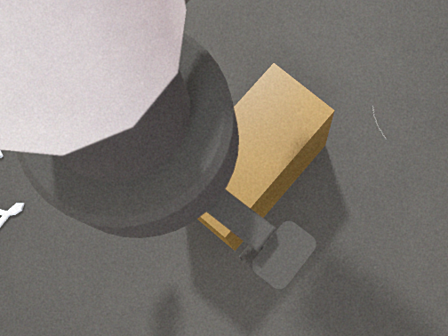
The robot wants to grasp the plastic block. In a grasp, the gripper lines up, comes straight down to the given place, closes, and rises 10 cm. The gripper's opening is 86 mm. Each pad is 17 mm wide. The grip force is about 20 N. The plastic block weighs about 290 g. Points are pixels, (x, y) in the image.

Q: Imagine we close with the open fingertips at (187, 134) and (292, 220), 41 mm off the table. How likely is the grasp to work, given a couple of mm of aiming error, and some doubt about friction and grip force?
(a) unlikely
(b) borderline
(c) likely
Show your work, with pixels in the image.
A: Way in: clear.
The fingers overlap it by 29 mm from their tips.
Width at the pads: 46 mm
Once gripped, the pads press on it head-on.
Weight: about 290 g
Center of mass: (253, 163), 13 mm horizontally from the middle of where it's gripped
The pads can hold that.
Answer: c
